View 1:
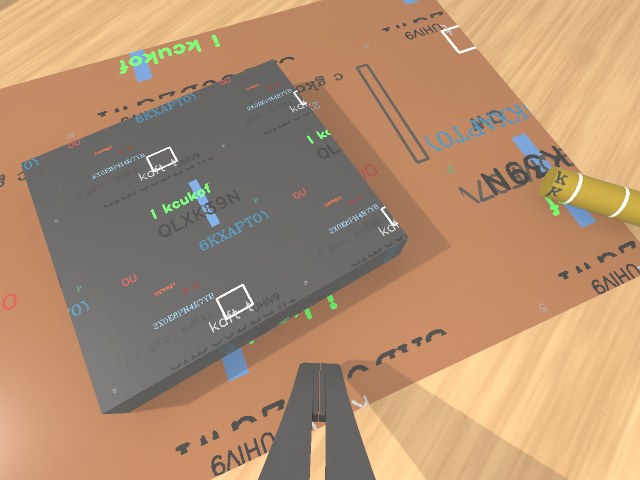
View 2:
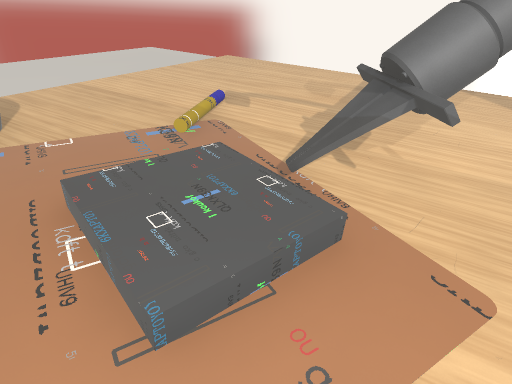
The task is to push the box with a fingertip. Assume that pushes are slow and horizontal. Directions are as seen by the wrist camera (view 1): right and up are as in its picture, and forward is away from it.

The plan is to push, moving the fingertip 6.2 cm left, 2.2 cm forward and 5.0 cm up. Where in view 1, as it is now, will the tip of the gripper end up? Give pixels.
(185, 241)

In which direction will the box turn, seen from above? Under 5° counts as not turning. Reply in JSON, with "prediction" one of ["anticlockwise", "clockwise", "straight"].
{"prediction": "clockwise"}
